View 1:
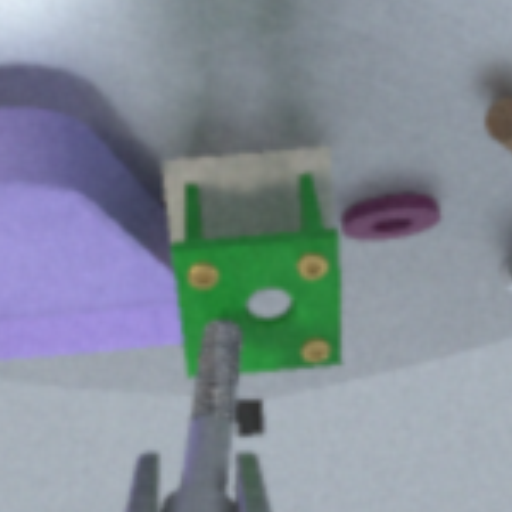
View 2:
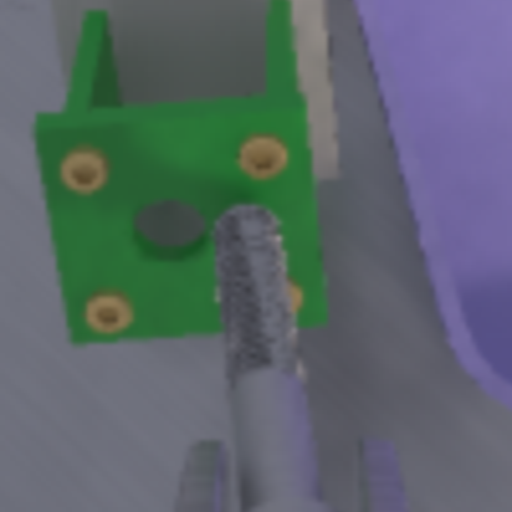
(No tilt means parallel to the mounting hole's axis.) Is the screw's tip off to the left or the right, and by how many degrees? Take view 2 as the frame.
The left, 6°
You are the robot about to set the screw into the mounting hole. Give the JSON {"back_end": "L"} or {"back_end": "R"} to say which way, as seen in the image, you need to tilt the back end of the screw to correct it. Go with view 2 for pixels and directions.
{"back_end": "L"}
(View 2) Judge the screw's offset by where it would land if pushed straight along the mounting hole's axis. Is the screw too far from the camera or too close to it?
Too close to the camera, by 4 mm.
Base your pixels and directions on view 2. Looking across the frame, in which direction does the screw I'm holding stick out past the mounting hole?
To the right.
